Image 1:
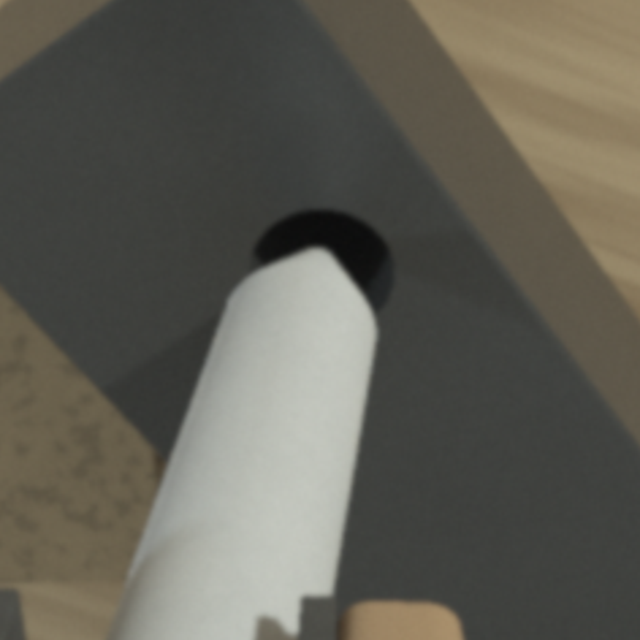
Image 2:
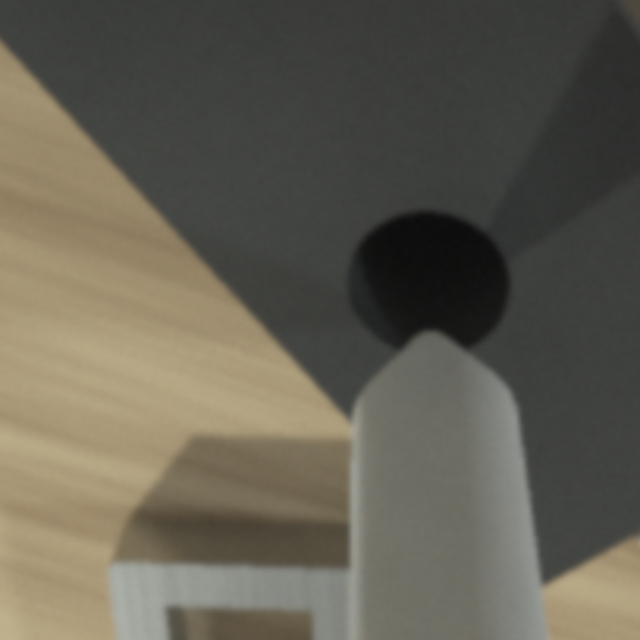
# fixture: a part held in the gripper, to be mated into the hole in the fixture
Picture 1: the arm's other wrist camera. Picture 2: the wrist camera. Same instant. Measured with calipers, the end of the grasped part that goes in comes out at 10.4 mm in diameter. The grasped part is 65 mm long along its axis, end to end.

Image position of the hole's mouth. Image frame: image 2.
(429, 285)
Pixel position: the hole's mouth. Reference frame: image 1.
(321, 273)
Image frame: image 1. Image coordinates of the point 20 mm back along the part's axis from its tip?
(275, 420)
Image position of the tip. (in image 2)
(430, 348)
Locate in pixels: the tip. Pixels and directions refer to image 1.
(316, 264)
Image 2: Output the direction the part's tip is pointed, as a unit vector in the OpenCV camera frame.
[-0.09, -0.56, 0.82]
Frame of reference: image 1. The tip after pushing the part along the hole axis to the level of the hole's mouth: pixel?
(318, 240)
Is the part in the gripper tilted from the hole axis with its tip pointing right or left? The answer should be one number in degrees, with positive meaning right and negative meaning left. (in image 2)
-5
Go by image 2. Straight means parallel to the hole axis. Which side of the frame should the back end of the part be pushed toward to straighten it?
Left
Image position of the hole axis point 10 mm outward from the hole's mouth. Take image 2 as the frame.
(419, 358)
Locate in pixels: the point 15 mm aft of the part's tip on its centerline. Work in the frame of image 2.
(438, 475)
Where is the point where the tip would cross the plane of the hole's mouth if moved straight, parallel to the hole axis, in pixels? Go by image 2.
(433, 322)
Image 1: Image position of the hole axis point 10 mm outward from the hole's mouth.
(317, 344)
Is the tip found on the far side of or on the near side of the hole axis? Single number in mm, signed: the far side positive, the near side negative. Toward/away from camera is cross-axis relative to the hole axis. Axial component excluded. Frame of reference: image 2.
3
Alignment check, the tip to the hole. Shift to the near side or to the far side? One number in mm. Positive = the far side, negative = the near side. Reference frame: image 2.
-3
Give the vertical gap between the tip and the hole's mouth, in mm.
4
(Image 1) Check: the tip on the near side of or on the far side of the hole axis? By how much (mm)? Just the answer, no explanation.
3 mm to the near side
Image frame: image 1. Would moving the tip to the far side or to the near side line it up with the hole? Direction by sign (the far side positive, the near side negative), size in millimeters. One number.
3
